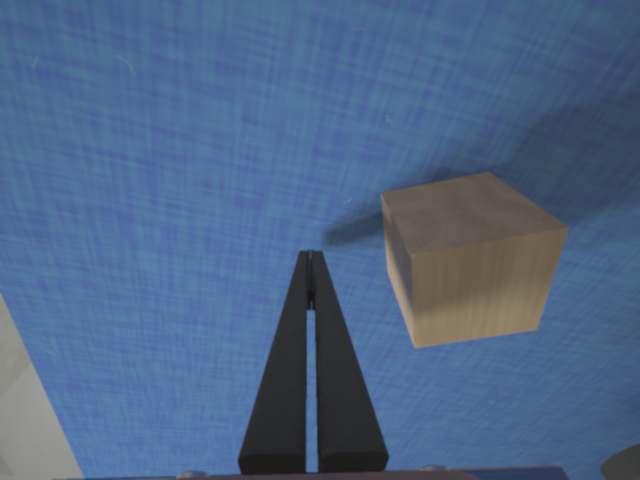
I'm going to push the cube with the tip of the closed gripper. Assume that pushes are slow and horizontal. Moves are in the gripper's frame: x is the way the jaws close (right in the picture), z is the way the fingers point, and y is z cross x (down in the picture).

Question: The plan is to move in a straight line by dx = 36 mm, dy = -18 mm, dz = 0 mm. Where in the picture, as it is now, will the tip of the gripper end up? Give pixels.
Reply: [405, 221]

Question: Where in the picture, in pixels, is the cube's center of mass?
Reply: [453, 256]

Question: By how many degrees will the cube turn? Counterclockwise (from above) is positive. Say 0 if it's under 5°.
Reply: -19

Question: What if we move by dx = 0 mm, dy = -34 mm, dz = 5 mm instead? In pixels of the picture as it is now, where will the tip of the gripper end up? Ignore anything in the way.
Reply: [311, 173]
